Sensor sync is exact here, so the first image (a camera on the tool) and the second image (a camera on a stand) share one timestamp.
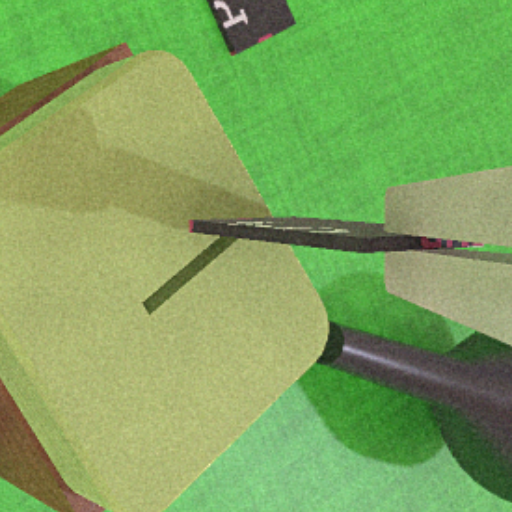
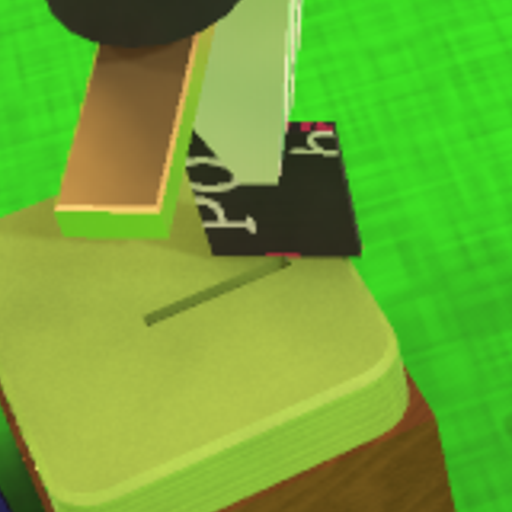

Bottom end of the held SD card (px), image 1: [242, 223]
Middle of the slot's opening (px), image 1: [194, 267]
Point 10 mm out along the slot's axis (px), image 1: [237, 269]
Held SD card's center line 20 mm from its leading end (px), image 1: [346, 234]
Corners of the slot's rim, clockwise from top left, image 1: [141, 302], [236, 222], [243, 234], [149, 315]
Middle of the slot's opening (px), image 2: [217, 290]
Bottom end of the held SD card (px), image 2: [287, 252]
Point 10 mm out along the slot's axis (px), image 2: [204, 247]
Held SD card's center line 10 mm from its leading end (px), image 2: [277, 214]
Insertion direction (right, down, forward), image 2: [0.07, 0.72, 0.69]
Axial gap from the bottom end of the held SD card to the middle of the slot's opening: 0.9 mm
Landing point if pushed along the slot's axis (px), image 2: [288, 256]
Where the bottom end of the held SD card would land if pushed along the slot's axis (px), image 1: [238, 224]
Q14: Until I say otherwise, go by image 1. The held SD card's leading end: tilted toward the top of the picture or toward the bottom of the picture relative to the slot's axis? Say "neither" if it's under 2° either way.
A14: Up
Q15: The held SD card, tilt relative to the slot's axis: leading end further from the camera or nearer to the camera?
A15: Nearer
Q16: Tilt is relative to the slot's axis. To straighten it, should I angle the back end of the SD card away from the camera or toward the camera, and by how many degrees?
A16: Toward the camera, 2.3 degrees
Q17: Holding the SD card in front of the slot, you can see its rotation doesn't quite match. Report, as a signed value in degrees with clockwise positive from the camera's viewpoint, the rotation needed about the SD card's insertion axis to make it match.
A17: -31.4 degrees
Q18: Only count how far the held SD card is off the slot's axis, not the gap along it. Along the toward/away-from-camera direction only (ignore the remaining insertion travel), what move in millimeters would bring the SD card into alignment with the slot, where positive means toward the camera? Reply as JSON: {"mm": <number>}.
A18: {"mm": 10.1}
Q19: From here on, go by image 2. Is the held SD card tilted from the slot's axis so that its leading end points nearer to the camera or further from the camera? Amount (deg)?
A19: 6.5° further
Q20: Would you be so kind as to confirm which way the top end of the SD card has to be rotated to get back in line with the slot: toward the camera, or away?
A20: Away
